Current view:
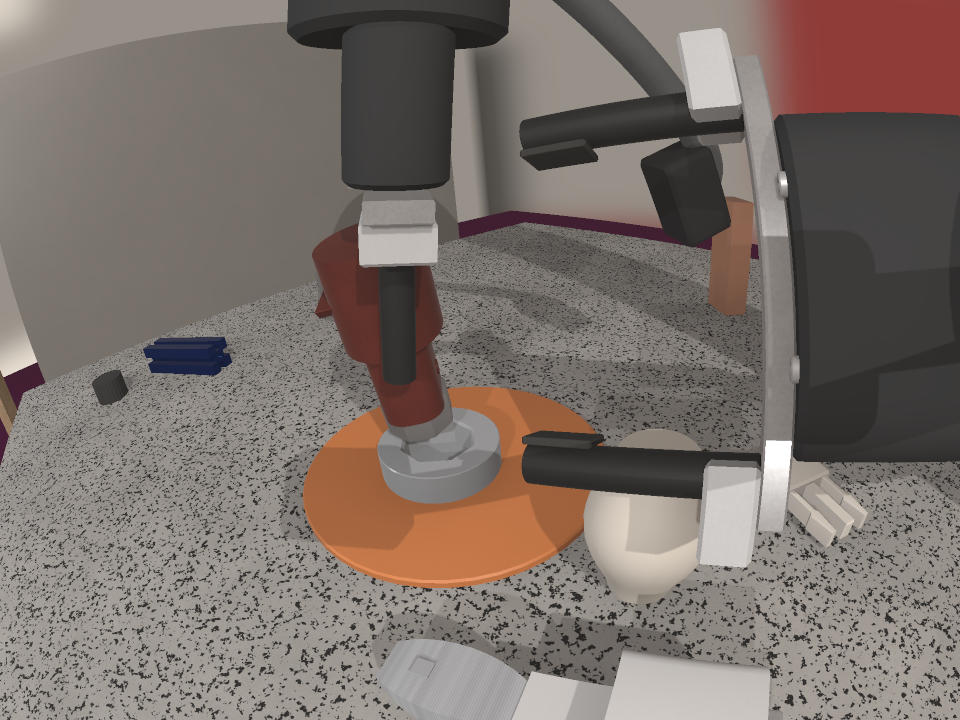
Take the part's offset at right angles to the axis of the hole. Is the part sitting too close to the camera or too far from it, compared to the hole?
Too far
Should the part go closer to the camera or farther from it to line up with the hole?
Closer
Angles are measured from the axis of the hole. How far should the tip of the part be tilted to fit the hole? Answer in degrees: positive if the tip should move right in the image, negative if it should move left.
-6.6°
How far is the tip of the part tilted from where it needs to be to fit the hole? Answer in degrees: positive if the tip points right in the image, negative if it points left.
+6.6°
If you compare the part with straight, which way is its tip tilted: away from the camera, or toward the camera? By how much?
Away from the camera, 6.1 degrees
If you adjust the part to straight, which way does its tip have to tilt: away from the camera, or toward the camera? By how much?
Toward the camera, 6.1 degrees
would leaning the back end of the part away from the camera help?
yes
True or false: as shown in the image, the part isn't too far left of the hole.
False
